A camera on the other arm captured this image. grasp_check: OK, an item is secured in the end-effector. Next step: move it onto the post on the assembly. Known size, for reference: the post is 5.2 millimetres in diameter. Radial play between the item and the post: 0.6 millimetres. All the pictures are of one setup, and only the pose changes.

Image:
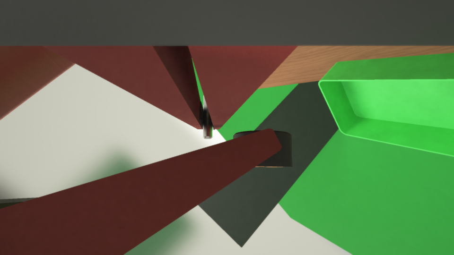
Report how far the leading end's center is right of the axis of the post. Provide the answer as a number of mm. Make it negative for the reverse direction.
27
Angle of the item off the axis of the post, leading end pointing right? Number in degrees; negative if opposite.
1
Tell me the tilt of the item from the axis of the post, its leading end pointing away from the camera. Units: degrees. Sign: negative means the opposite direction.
-4

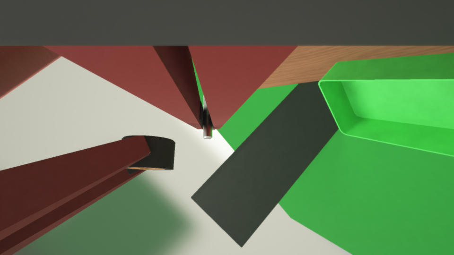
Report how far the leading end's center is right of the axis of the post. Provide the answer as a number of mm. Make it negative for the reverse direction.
-30
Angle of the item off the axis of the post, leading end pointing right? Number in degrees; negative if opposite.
1
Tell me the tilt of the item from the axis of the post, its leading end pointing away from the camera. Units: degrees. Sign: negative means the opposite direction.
-1

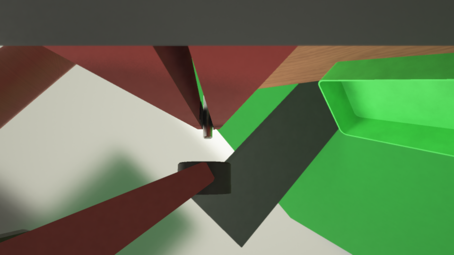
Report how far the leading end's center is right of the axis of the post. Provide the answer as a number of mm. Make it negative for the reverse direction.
-1
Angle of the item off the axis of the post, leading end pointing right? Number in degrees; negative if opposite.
0
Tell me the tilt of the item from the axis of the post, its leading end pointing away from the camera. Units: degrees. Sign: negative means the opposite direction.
-2

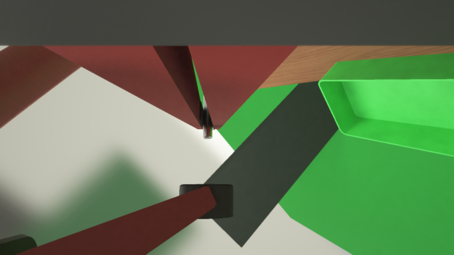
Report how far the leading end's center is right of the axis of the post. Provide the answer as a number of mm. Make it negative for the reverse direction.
0
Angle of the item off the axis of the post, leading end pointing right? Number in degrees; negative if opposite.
0
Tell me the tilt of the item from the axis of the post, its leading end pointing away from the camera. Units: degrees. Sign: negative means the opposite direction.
0

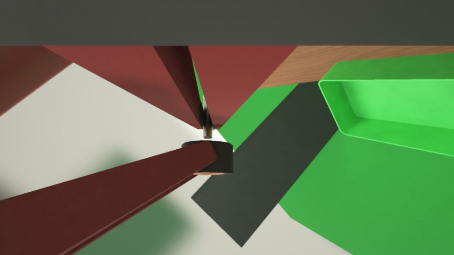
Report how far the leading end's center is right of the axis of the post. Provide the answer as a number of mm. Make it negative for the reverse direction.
0
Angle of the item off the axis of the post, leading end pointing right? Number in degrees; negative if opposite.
0
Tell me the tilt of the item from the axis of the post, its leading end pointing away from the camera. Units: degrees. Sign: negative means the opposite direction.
0

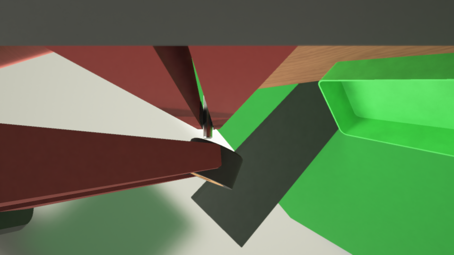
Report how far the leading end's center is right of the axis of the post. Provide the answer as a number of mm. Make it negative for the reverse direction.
5
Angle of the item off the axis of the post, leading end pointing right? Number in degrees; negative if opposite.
22
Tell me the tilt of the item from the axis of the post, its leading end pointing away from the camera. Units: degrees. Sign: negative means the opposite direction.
1

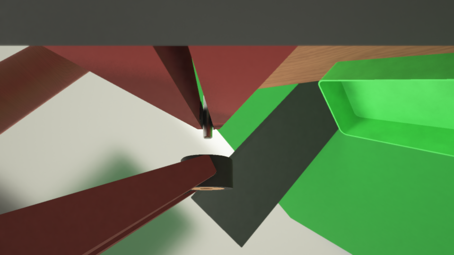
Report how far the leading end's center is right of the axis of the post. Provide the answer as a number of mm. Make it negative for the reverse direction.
0
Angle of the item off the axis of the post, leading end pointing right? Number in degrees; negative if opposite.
0
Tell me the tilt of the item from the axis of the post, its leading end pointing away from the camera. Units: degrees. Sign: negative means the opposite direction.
4

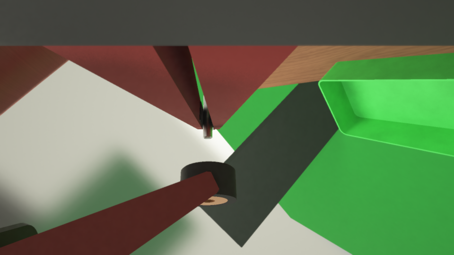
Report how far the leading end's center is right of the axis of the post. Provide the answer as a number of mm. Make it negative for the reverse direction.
1
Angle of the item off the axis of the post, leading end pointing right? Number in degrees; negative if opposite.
-1
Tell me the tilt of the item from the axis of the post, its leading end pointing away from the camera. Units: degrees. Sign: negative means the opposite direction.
15
